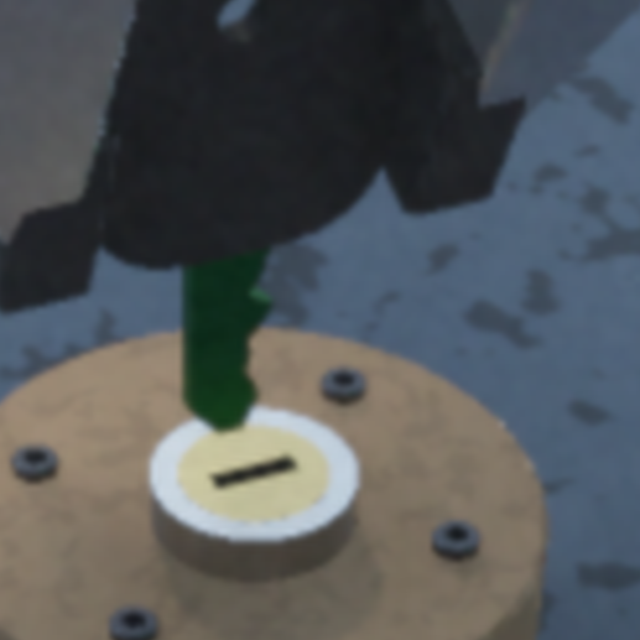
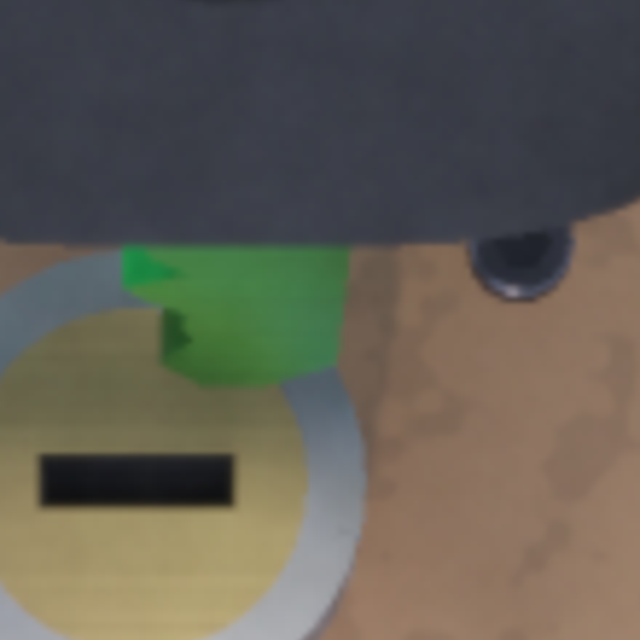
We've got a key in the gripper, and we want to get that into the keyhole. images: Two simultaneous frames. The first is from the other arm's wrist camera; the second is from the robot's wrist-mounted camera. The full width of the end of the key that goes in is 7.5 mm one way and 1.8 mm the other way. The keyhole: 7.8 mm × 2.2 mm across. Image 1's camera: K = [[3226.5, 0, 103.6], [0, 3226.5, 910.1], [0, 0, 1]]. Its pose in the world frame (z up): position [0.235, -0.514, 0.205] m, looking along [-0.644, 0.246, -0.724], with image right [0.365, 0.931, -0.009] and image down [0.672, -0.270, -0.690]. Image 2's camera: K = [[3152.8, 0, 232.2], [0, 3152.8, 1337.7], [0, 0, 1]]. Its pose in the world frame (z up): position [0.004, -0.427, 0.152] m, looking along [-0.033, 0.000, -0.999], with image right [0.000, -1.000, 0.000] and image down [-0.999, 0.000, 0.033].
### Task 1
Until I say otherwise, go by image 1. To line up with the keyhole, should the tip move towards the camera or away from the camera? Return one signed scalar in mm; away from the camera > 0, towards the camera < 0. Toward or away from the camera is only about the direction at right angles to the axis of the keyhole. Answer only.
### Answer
+3.8
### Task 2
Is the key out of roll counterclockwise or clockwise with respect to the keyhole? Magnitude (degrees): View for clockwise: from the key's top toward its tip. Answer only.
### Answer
0 deg
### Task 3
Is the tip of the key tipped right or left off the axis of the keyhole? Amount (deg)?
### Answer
0 deg
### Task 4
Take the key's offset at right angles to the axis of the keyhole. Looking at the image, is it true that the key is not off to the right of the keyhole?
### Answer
Yes
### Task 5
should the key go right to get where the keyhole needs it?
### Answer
yes
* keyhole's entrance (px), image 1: (253, 472)
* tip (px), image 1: (226, 425)
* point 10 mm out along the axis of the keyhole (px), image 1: (256, 379)
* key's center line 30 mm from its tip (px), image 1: (233, 117)
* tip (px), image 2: (232, 362)
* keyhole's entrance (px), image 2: (136, 481)
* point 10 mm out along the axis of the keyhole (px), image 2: (128, 415)
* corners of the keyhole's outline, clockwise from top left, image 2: (37, 453), (236, 453), (236, 509), (37, 509)
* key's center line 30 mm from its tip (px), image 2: (232, 58)
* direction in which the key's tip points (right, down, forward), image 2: [0.00, -0.03, 1.00]
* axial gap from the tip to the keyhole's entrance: 8.0 mm
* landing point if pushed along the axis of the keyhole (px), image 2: (232, 418)
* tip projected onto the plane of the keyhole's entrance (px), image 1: (224, 499)
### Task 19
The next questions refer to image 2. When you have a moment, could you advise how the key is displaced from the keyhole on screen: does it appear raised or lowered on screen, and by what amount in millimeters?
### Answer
Raised, 2.5 mm
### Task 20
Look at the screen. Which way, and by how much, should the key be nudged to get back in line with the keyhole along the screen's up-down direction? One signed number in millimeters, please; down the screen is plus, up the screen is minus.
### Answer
+2.5 mm
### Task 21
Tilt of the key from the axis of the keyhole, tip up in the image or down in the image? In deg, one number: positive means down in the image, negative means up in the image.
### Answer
0
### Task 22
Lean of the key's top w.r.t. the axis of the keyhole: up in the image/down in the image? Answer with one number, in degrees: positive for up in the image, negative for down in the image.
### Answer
0
